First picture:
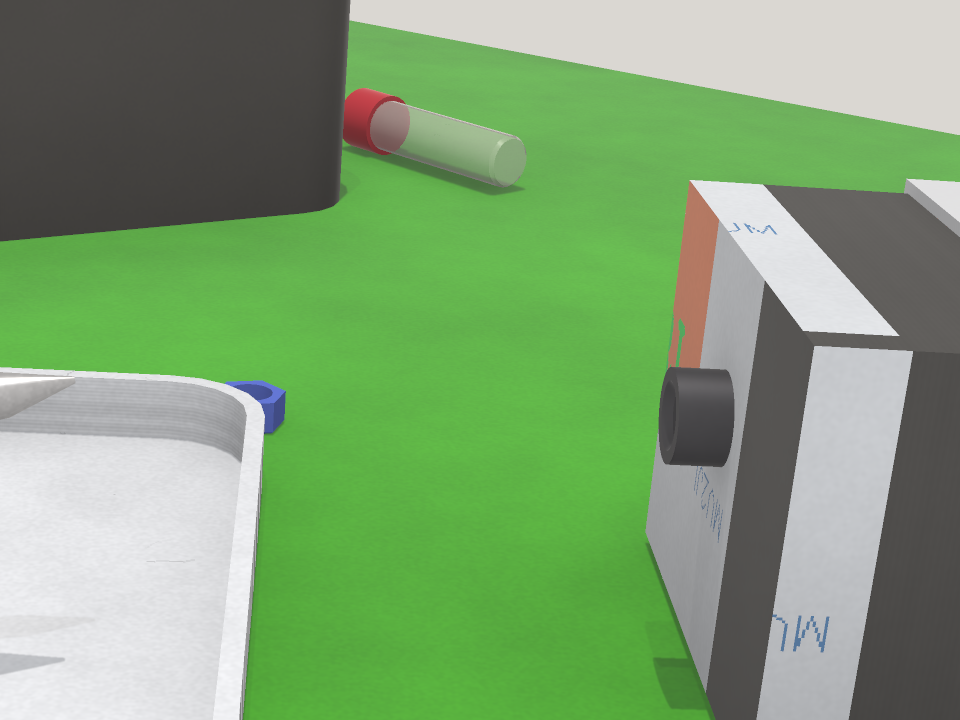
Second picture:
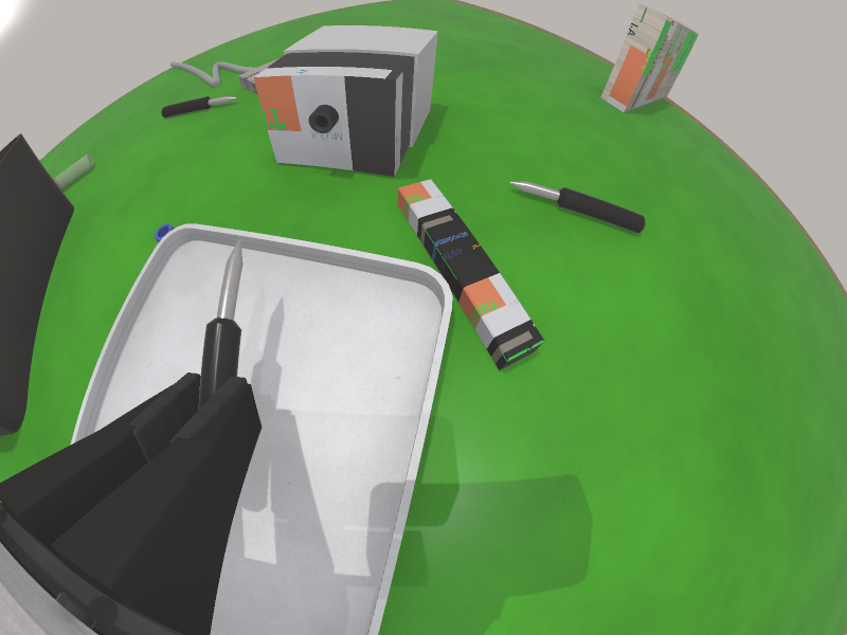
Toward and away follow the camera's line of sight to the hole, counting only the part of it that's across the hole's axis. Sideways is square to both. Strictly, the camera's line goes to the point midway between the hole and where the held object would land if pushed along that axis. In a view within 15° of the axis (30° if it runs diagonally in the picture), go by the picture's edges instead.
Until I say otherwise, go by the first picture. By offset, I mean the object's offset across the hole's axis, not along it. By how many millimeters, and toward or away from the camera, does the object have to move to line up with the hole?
3.3 mm away from the camera.
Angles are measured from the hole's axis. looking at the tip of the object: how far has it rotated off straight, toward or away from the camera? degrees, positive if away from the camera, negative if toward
+8°
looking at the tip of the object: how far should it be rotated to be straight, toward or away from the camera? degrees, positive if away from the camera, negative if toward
-8°
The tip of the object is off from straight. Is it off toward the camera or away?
away
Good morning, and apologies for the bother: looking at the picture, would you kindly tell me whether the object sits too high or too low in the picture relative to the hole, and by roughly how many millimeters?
Too high, by 0.8 mm
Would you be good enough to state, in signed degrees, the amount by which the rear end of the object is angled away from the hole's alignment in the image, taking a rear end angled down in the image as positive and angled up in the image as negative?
+15°
